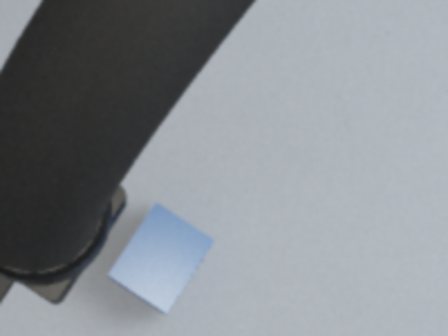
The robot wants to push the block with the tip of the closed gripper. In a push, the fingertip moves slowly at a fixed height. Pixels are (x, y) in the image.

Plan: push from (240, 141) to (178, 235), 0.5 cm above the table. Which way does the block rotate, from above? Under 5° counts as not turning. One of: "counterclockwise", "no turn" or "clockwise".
no turn

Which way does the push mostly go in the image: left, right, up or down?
down
